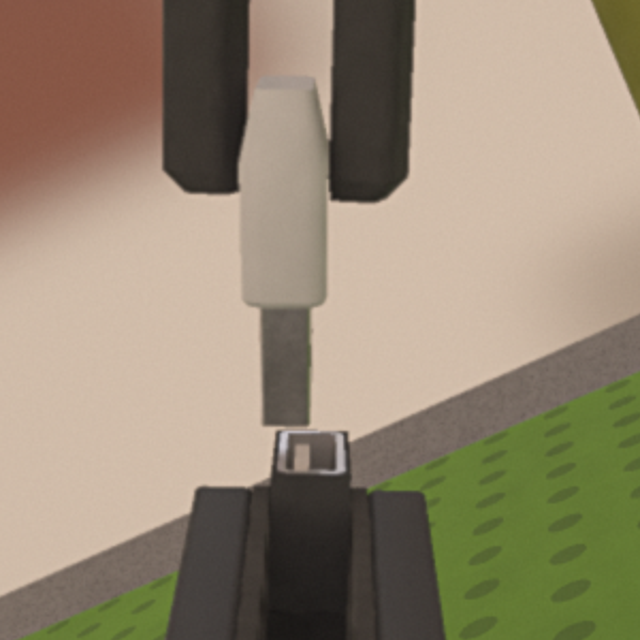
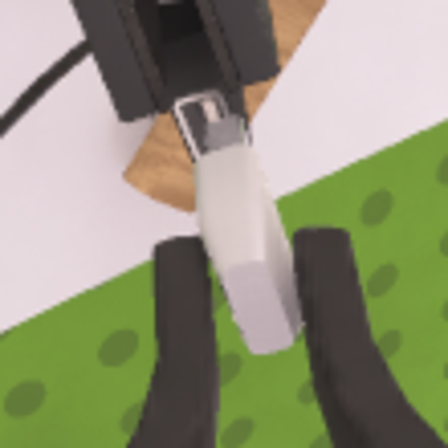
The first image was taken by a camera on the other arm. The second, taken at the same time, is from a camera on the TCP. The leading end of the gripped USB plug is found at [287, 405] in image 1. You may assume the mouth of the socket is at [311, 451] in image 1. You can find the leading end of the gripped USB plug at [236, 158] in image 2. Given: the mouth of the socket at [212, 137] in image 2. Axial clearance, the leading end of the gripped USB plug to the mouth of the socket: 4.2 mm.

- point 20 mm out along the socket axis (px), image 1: [317, 242]
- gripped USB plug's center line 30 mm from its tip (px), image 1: [286, 85]
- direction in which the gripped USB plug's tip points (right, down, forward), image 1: [-0.01, 0.96, 0.30]
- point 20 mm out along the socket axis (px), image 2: [224, 240]
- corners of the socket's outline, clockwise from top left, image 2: [178, 104], [215, 93], [245, 168], [209, 179]
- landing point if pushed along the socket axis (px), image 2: [233, 138]
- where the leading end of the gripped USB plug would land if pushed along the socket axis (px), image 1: [286, 447]
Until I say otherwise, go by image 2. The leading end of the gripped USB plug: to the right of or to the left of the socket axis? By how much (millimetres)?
right, 2.6 mm
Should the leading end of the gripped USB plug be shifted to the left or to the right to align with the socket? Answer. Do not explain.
left
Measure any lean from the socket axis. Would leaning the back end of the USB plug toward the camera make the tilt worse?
Yes
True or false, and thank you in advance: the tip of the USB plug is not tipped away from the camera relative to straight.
False
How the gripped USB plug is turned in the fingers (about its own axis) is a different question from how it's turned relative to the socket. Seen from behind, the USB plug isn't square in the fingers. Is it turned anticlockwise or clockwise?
anticlockwise
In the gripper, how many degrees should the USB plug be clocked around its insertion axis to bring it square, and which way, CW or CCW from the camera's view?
15° CW
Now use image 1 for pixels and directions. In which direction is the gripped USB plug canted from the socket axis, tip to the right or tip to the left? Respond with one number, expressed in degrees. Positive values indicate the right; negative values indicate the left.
1
